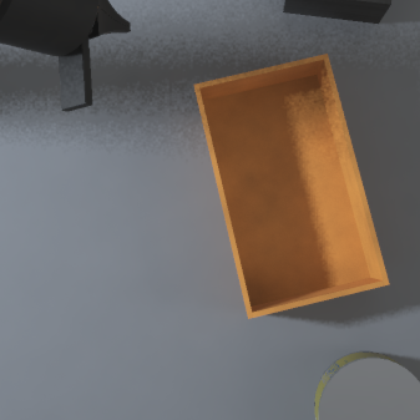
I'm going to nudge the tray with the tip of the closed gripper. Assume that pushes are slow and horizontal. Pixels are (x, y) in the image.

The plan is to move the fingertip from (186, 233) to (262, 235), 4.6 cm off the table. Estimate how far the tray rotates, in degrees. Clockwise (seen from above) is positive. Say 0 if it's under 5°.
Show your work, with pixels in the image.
In the image, it goes mostly right.
The center of mass is at (286, 185).
The push's line passes below the center of mass.
Pushing right, below the center of mass, turns it counterclockwise.
Answer: -12
